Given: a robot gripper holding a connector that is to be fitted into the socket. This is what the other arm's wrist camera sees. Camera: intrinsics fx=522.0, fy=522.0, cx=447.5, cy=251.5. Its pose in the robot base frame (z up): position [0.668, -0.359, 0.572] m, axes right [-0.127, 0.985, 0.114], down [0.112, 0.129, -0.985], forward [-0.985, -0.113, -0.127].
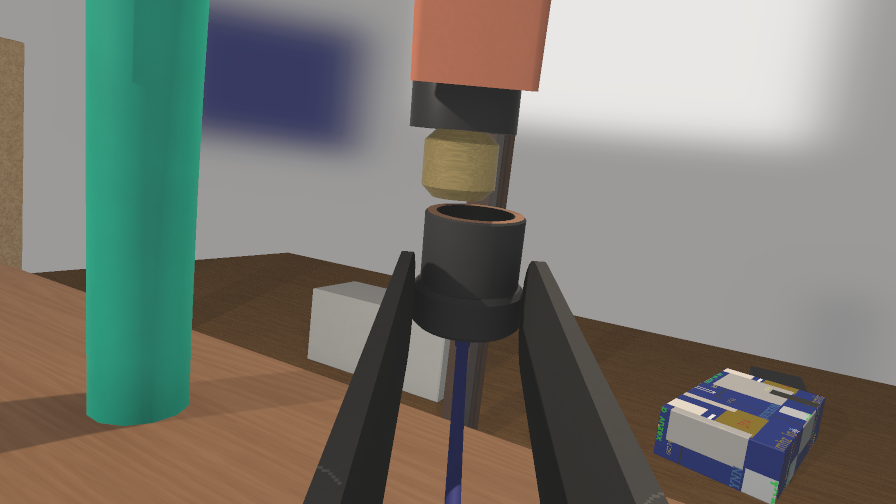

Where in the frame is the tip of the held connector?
(457, 197)
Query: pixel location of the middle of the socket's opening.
(475, 212)
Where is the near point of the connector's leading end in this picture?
(456, 200)
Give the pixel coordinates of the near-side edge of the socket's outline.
(475, 220)
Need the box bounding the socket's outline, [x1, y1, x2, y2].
[436, 205, 515, 221]
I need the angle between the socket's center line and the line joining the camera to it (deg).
79 degrees
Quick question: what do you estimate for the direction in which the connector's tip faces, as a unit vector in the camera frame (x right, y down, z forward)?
[-0.09, 0.97, 0.22]
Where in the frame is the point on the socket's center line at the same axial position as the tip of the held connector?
(476, 203)
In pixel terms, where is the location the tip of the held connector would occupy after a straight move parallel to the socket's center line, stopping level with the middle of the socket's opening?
(456, 206)
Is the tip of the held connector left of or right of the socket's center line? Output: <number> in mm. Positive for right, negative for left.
-4.2
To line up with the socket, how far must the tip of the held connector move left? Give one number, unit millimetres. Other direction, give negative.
-4.2
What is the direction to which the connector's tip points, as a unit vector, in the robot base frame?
[-0.09, 0.02, -1.00]
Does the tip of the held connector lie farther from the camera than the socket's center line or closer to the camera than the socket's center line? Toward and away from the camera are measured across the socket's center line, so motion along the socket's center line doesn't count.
farther
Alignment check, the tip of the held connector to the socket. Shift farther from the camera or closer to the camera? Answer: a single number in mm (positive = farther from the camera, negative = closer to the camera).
-4.8
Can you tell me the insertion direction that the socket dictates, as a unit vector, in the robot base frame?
[-0.14, 0.01, -0.99]
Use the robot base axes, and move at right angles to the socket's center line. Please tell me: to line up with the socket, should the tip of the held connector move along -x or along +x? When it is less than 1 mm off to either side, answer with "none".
+x
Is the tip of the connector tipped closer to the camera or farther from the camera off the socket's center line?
closer
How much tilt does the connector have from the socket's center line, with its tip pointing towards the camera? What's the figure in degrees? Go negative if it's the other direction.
3
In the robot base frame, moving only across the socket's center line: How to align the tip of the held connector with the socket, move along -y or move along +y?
+y
